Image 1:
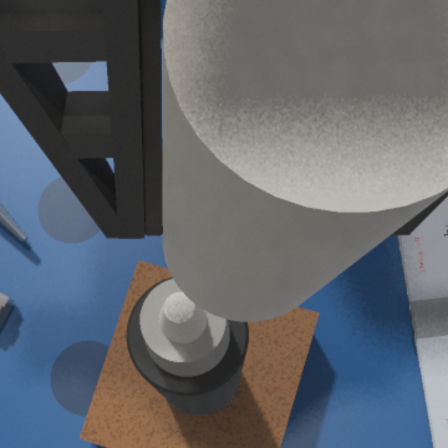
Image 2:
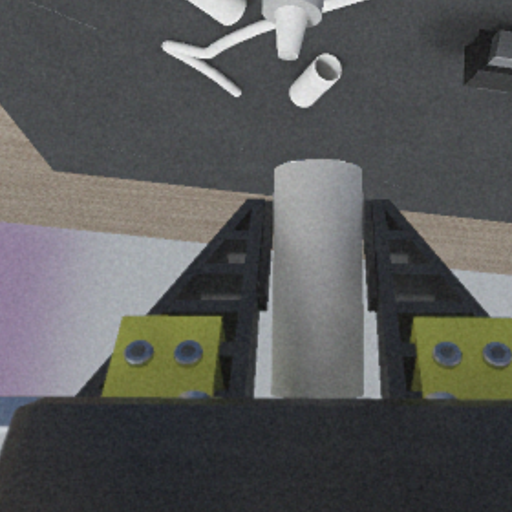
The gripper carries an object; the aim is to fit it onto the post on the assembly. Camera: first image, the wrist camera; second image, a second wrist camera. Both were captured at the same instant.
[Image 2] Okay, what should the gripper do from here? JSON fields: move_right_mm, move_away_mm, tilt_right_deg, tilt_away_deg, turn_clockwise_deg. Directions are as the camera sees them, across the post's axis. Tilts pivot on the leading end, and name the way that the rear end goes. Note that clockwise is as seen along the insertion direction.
{"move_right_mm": -9.0, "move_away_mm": 3.0, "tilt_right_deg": -5, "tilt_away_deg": -3, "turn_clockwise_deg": 0}

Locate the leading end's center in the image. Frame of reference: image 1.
(246, 238)

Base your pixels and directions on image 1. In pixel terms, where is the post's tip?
(179, 307)

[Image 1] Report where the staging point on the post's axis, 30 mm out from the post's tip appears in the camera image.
(164, 257)

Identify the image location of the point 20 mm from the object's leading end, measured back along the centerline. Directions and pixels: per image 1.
(271, 187)

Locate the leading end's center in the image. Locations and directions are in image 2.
(318, 169)

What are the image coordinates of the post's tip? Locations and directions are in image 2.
(287, 55)

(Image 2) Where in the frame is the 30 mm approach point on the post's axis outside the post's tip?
(275, 181)

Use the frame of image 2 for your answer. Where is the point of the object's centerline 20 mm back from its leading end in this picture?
(317, 261)

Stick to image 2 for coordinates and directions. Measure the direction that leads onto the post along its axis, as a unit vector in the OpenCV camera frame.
[0.08, -0.97, 0.22]

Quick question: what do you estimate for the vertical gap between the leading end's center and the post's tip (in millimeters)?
27

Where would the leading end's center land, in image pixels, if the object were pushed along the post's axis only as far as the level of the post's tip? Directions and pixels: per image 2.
(327, 53)

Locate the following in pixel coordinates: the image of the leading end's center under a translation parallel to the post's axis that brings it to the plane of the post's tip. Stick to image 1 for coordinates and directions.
(240, 289)
